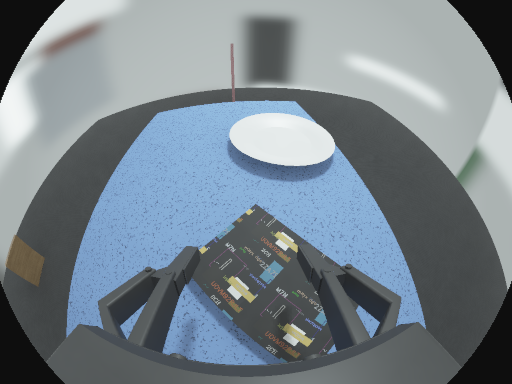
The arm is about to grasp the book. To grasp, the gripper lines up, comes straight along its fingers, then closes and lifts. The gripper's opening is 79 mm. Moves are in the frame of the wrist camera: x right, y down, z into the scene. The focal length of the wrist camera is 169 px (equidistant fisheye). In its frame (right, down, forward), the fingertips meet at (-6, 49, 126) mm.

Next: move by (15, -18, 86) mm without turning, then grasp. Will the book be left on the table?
Yes.

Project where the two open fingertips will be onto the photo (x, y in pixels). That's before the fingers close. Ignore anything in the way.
(232, 216) and (293, 215)

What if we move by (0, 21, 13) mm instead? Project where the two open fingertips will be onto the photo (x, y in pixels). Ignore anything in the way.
(205, 269) and (292, 268)

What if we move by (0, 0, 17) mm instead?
(205, 247) and (292, 245)

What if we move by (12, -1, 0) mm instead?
(213, 253) and (311, 250)

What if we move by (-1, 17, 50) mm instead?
(214, 251) and (285, 250)

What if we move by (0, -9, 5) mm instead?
(200, 241) and (296, 239)

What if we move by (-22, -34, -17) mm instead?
(162, 213) and (273, 213)

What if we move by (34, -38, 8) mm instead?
(240, 207) and (332, 204)

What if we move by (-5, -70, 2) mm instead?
(192, 166) and (292, 164)
